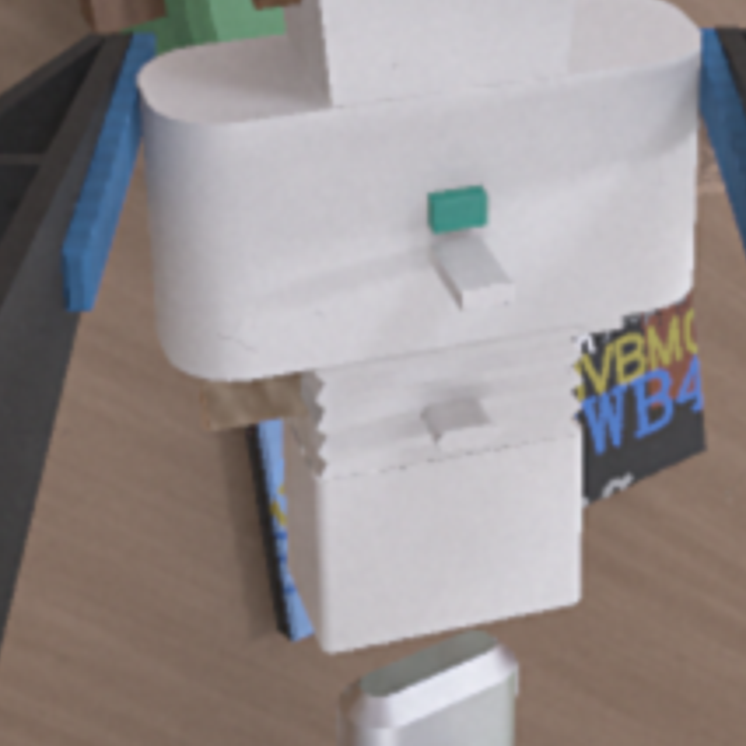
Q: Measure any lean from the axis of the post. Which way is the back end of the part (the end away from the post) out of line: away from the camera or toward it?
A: Toward it
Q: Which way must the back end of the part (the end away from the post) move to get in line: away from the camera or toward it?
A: Away from the camera
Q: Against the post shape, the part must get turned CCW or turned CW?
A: CCW
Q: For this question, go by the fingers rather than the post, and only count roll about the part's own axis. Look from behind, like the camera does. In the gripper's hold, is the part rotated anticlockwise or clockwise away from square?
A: It's rotated anticlockwise by 17 degrees.
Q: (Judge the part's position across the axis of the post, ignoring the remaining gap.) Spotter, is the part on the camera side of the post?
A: No
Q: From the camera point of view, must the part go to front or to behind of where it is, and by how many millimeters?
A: To front, 1.8 mm
